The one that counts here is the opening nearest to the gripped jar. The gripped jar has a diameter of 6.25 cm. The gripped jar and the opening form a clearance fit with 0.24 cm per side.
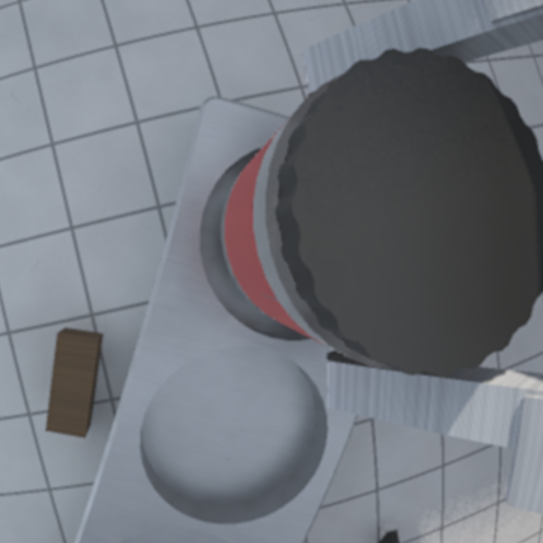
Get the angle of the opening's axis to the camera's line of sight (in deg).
16°
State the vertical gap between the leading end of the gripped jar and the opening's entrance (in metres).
0.0002 m
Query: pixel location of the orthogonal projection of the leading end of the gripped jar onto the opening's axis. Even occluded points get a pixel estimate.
(297, 240)
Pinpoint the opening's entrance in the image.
(297, 240)
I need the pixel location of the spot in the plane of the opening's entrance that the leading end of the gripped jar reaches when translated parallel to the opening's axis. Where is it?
(310, 233)
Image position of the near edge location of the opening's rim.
(201, 257)
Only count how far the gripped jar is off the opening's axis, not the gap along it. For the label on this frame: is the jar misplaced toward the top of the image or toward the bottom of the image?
Top
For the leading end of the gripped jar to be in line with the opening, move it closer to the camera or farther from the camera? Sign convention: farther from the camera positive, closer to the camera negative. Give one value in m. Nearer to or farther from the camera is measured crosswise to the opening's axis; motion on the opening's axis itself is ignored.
-0.0050
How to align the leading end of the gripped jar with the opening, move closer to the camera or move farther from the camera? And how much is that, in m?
Closer, 0.0050 m
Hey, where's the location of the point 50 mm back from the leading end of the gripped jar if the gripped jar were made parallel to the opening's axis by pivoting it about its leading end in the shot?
(369, 222)
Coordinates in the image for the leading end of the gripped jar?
(310, 233)
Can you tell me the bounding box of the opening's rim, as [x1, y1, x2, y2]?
[200, 142, 384, 339]
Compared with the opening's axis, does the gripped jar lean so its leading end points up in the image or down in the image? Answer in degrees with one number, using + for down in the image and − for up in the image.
0
